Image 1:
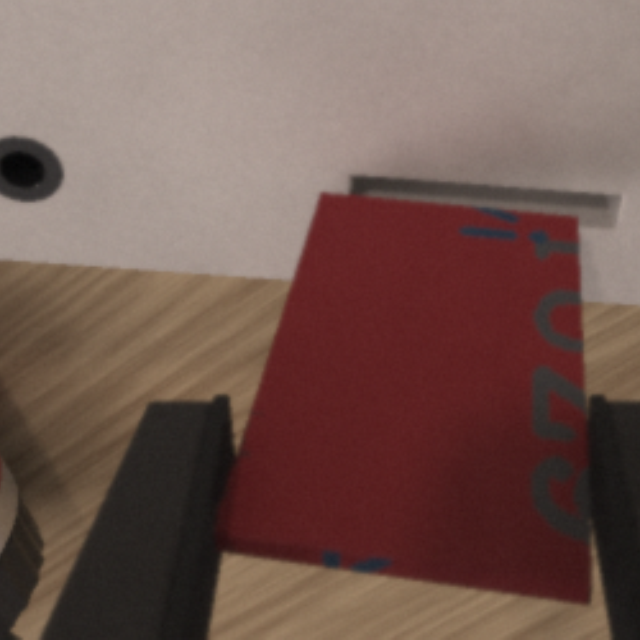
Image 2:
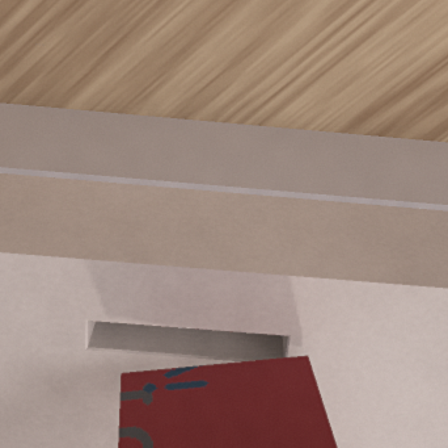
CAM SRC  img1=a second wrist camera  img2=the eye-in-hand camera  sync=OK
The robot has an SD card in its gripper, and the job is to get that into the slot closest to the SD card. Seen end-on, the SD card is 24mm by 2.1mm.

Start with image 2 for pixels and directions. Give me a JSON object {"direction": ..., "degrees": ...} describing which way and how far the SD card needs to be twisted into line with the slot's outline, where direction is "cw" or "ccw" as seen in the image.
{"direction": "cw", "degrees": 5}
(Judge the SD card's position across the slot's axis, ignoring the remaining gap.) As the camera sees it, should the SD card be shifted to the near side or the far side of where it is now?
the near side
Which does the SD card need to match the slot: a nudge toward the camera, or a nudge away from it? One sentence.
It needs a nudge toward the camera.
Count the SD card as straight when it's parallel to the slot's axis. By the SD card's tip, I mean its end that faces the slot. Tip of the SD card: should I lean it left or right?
Right.
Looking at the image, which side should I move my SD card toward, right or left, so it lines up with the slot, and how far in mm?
Left, 4.0 mm
